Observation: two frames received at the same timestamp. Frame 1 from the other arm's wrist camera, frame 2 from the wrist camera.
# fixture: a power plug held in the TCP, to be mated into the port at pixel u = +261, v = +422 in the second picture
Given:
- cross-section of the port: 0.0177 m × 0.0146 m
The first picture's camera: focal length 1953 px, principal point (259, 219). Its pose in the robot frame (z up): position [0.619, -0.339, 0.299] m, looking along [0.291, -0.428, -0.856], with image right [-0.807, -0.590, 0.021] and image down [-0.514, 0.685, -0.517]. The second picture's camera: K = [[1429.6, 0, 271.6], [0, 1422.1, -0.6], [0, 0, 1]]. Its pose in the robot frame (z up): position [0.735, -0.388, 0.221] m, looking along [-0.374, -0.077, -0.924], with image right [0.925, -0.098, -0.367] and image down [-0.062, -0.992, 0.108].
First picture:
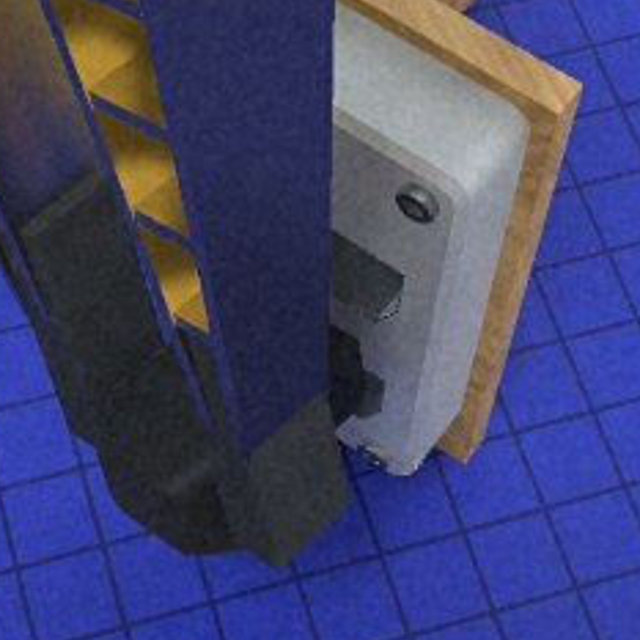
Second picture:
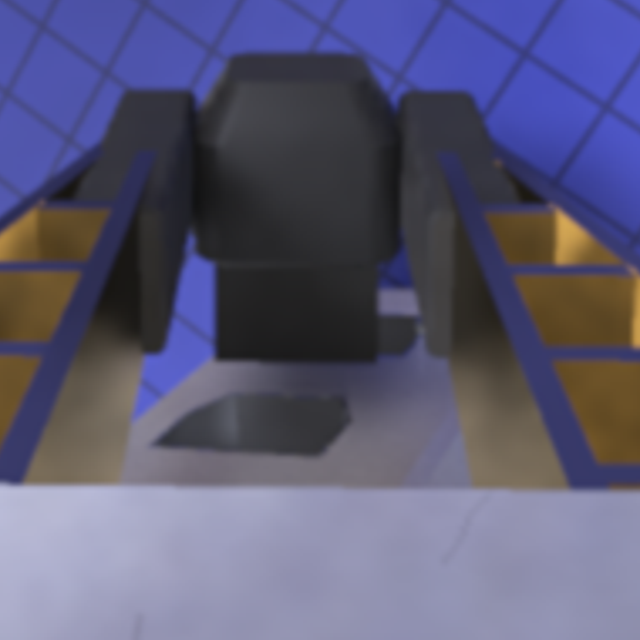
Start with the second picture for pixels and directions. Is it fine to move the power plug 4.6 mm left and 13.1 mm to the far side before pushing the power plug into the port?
Not yet. That move goes the wrong way. Swing the power plug's tail end 5 degrees left and 7 degrees to the far side, pivoting on its tip. Twist it 20 degrees clockwise, as seen from its tail end. Shift the power plug 4.6 mm left and 13.1 mm to the near side. Then guide it straight in.
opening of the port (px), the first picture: (337, 266)
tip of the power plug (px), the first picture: (317, 349)
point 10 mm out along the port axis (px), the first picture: (289, 324)
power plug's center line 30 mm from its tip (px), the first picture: (147, 498)
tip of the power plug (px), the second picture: (296, 335)
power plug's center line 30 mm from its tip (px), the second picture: (297, 72)
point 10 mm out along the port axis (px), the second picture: (251, 326)
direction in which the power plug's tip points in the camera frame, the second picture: [0.00, 0.98, 0.20]
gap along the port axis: 4.5 mm
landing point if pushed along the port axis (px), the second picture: (299, 374)
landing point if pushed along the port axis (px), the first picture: (337, 324)
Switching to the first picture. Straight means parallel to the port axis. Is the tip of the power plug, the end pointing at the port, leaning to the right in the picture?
Yes
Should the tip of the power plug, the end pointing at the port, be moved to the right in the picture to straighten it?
No
